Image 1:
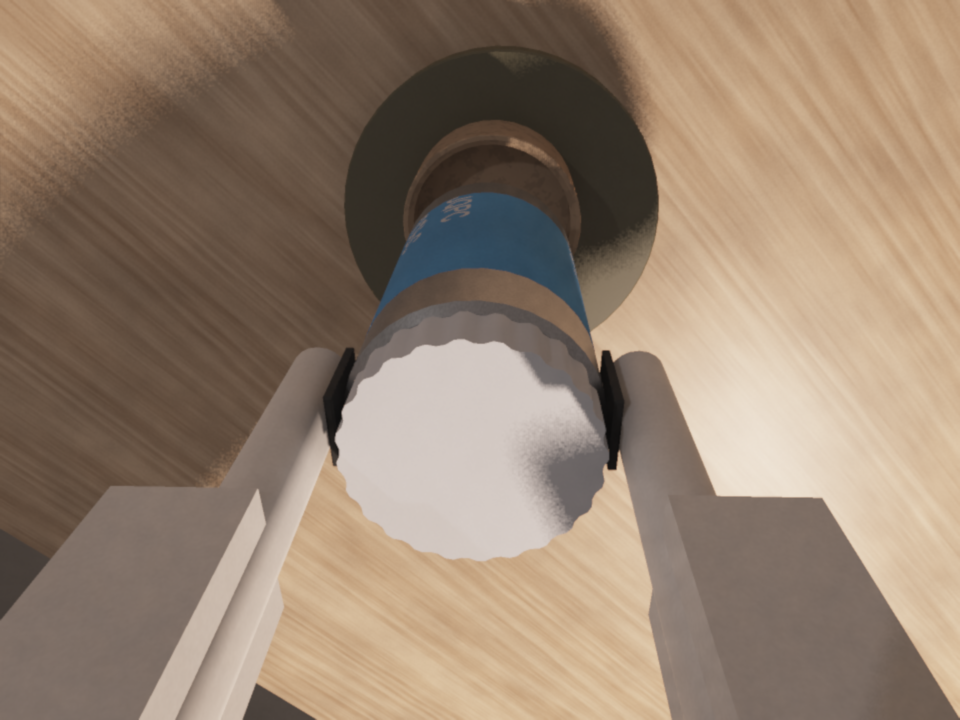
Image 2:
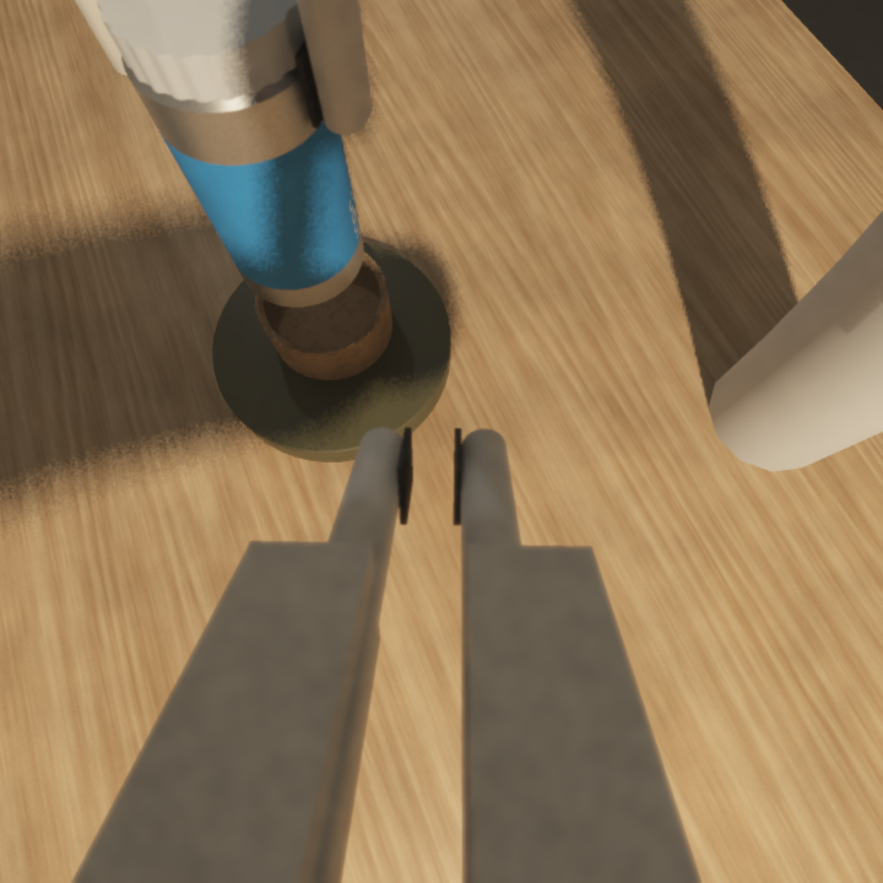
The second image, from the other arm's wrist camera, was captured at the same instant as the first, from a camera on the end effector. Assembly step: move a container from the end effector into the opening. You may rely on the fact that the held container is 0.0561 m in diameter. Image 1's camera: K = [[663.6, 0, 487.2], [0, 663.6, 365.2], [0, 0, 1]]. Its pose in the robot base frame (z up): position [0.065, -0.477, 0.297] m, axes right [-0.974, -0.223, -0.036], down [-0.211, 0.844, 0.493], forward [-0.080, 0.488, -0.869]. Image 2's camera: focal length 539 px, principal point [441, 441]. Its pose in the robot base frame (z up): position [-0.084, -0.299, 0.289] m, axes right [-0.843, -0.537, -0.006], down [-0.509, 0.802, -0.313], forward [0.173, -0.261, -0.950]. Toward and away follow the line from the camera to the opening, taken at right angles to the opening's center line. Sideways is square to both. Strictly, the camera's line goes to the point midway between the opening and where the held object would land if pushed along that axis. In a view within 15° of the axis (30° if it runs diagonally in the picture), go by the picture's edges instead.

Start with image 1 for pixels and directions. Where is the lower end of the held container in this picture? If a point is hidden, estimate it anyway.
[488, 263]
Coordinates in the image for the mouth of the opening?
[491, 227]
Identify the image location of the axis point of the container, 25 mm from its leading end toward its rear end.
[485, 292]
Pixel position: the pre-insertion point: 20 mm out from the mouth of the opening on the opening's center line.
[490, 244]
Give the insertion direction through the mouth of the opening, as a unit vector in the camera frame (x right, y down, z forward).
[0.04, -0.49, 0.87]
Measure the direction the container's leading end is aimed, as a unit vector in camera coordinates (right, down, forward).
[0.03, -0.49, 0.87]
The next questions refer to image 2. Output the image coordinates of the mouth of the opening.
[320, 294]
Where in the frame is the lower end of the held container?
[302, 256]
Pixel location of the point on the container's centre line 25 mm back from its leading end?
[287, 216]
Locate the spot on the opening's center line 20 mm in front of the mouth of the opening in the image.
[311, 270]
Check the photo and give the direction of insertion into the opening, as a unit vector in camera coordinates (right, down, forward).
[0.01, 0.31, 0.95]
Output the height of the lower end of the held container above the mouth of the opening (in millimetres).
33.5 mm
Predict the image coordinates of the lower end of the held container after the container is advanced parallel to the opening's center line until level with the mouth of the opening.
[318, 298]
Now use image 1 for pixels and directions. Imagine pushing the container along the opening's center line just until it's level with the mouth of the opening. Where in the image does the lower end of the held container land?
[491, 232]
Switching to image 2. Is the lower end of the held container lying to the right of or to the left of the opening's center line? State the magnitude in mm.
Left, 1.6 mm
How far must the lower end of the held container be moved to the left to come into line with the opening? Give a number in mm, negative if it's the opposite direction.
-1.6
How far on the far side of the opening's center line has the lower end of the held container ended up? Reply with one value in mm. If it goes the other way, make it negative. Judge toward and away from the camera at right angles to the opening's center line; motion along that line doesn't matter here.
-1.5
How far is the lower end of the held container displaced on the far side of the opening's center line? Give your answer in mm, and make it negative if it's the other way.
-1.5
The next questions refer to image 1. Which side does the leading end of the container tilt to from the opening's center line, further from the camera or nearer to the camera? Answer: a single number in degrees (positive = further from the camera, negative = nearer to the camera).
1
